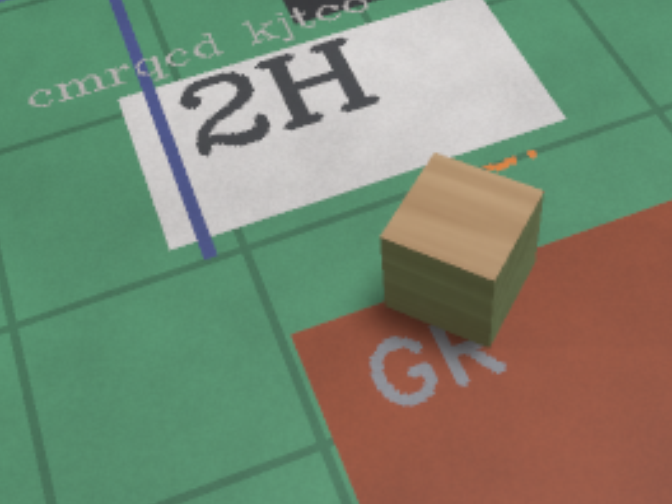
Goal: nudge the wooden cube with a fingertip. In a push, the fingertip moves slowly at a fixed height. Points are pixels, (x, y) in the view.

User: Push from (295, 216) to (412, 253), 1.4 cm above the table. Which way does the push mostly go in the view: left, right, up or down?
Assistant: right

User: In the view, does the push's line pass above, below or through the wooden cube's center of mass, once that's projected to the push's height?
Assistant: Below it

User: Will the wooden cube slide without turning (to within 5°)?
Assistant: No.
